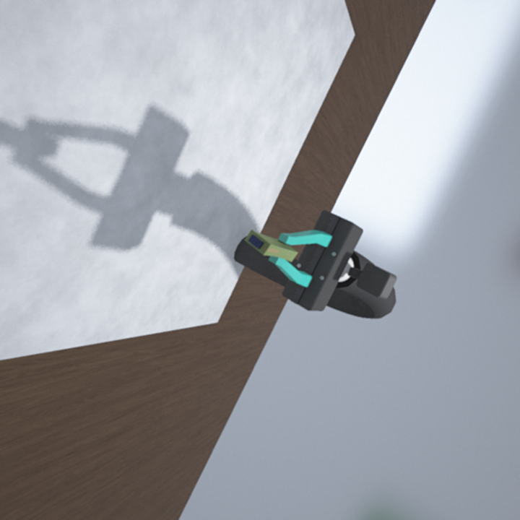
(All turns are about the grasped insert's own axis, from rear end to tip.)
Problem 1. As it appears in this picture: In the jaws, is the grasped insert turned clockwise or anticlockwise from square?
clockwise

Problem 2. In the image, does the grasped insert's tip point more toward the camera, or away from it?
toward

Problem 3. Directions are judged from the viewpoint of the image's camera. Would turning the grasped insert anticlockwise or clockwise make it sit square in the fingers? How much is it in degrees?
anticlockwise, 9°

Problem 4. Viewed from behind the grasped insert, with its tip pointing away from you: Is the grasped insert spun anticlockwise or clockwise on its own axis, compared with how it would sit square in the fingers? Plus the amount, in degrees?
anticlockwise, 9°

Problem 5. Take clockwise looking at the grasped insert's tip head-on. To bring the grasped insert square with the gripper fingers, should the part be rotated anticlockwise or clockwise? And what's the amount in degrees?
anticlockwise, 9°
